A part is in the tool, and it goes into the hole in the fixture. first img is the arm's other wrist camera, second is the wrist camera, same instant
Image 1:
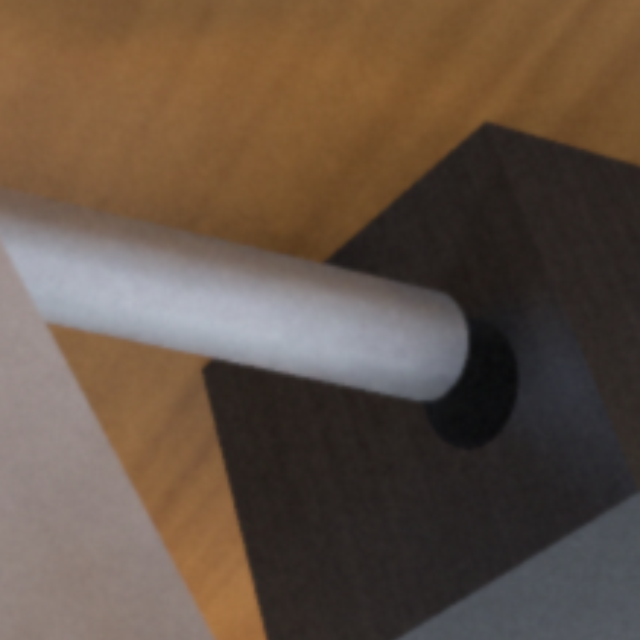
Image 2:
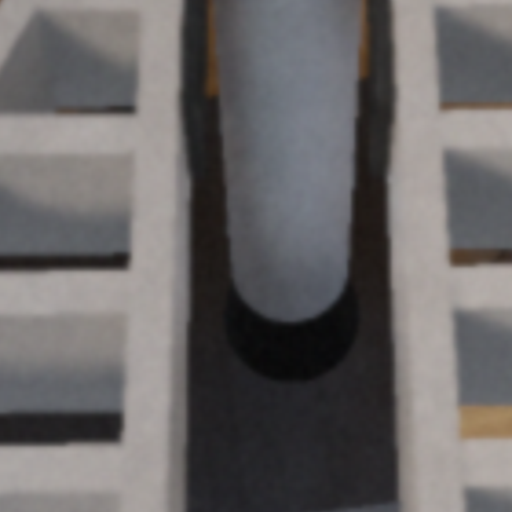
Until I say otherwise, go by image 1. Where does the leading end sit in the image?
(426,345)
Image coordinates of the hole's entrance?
(468,383)
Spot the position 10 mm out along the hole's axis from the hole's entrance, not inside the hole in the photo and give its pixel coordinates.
(377,363)
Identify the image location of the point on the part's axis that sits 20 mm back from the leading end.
(237,302)
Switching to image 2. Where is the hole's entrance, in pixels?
(291,314)
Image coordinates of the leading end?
(289,263)
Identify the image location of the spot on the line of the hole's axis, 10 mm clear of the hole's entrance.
(291,270)
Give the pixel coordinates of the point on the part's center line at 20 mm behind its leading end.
(288,165)
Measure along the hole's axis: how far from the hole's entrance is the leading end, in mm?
4 mm
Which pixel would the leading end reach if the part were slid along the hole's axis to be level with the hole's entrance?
(290,280)
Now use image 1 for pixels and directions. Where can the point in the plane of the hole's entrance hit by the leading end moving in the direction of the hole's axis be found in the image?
(459,352)
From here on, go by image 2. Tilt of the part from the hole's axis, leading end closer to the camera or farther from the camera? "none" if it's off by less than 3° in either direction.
none
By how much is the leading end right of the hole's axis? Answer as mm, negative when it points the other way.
0
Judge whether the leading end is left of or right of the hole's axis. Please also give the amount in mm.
0 mm
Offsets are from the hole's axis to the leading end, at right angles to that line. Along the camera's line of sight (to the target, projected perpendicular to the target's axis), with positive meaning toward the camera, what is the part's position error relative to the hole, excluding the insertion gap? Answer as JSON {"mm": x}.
{"mm": -3}
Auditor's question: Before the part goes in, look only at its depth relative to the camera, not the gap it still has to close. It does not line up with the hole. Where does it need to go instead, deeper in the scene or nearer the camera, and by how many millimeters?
Nearer the camera, 3 mm
